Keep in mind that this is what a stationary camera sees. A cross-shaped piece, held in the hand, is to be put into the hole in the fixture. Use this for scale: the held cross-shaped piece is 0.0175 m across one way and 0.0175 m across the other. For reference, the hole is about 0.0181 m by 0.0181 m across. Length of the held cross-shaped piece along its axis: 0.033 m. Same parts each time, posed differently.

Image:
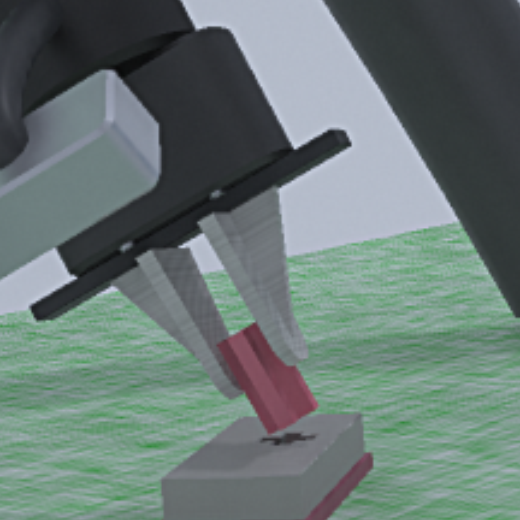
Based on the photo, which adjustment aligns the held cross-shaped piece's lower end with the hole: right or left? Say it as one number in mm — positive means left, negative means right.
2.7
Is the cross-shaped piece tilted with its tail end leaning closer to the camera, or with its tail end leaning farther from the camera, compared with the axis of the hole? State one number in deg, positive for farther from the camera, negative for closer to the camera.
7
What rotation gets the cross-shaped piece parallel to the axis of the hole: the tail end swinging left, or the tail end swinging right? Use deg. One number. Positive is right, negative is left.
25
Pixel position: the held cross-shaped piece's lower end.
(294, 420)

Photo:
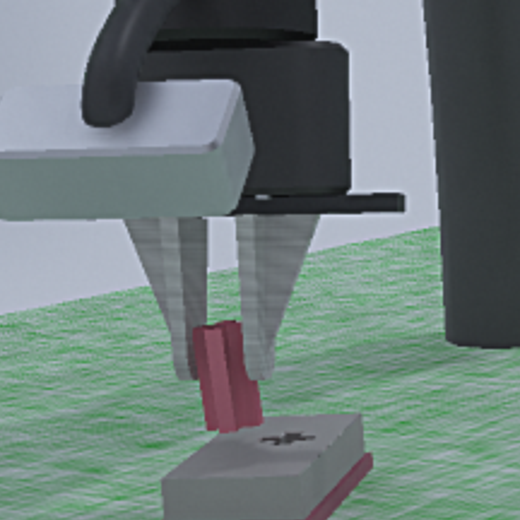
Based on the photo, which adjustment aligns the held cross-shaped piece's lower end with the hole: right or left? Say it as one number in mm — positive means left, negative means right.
-16.2
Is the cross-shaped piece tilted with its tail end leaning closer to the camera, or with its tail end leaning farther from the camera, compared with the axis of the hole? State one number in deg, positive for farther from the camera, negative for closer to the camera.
1
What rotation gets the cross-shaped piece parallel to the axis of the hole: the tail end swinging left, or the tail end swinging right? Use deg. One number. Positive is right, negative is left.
4
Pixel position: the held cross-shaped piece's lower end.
(235, 426)

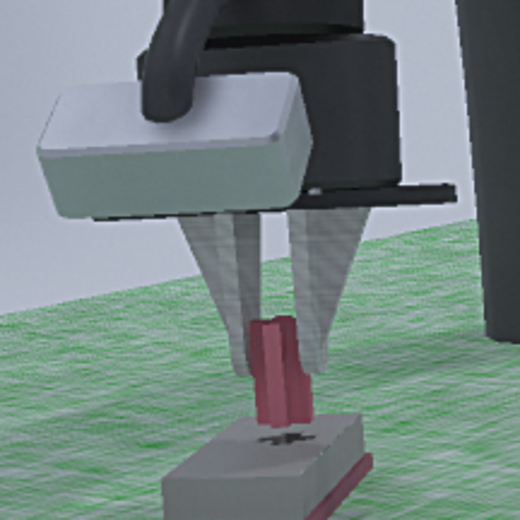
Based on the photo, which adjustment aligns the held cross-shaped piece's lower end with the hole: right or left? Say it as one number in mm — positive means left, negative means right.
0.0
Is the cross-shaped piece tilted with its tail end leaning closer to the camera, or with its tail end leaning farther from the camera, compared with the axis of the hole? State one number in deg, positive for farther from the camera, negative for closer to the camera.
0
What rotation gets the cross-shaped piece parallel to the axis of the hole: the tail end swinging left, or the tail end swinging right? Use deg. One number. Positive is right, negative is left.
0
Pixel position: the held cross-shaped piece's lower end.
(285, 422)

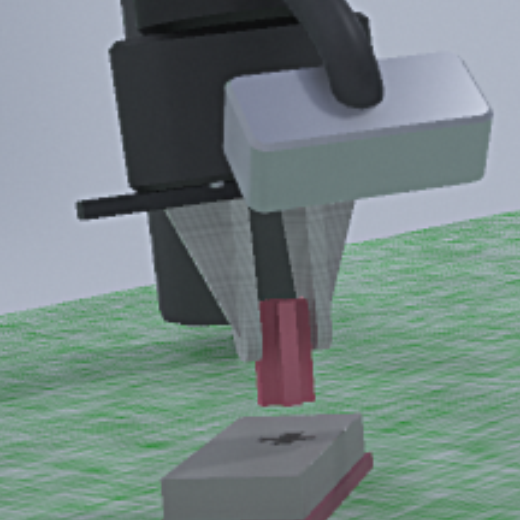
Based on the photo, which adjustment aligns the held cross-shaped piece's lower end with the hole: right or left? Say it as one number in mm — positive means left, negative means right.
0.7
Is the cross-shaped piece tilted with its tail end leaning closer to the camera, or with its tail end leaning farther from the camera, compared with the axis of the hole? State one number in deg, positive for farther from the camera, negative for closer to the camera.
3
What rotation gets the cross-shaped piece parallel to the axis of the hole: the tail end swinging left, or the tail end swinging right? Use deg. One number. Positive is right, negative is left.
-1
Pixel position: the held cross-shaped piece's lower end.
(286, 403)

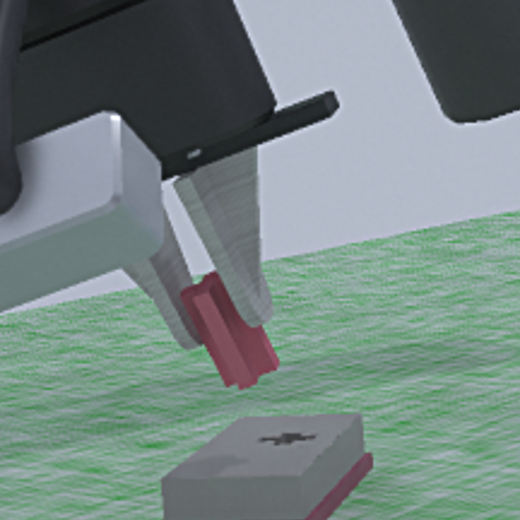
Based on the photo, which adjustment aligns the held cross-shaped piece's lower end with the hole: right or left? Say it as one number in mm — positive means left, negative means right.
-9.0
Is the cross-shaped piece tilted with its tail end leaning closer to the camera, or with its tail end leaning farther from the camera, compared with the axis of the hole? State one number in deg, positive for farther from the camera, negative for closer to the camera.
-12
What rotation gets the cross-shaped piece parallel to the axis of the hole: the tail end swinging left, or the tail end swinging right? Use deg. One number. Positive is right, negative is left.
21
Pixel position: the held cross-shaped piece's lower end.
(253, 374)

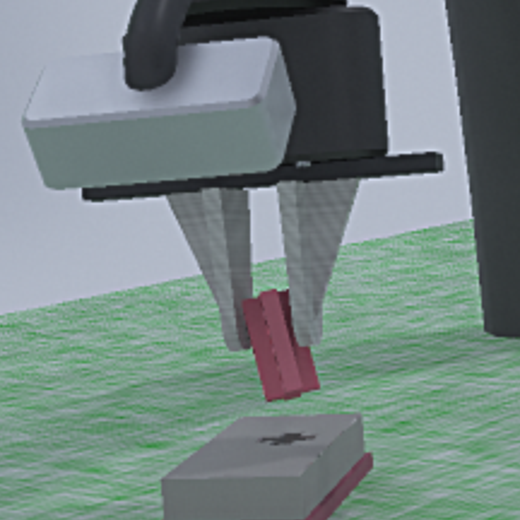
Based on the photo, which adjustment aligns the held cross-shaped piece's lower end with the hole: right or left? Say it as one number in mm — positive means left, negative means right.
3.0
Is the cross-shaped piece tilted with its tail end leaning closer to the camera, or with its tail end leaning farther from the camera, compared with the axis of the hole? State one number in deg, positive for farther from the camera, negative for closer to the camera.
19
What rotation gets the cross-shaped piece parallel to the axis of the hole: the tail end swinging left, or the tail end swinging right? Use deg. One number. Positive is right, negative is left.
10
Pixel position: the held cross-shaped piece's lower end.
(293, 394)

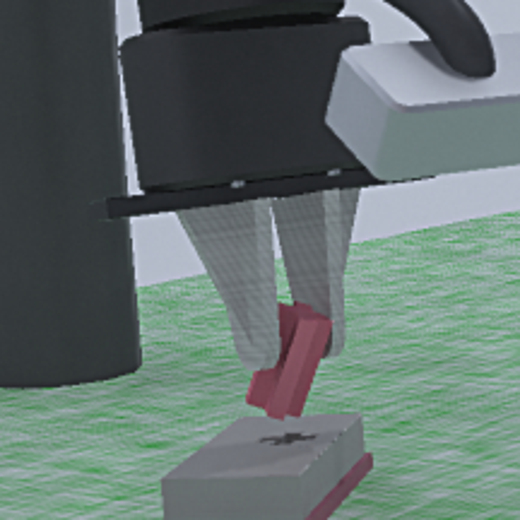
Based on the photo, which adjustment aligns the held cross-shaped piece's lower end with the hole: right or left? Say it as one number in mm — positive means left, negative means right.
-3.9
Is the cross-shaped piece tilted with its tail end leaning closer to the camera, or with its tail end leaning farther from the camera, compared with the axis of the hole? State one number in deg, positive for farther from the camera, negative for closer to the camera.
-10
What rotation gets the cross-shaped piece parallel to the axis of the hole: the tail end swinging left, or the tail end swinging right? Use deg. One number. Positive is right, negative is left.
-22
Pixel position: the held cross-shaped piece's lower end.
(272, 408)

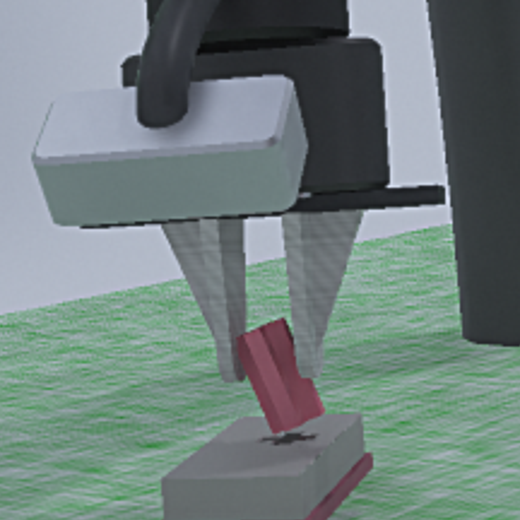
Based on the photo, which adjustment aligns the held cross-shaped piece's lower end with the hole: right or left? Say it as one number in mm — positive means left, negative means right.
4.3
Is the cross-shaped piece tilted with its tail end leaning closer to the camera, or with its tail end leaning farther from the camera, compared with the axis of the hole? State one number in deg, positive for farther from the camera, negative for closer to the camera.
6
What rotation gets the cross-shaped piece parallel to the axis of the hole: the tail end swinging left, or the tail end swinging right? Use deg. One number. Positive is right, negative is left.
19
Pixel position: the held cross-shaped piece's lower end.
(299, 423)
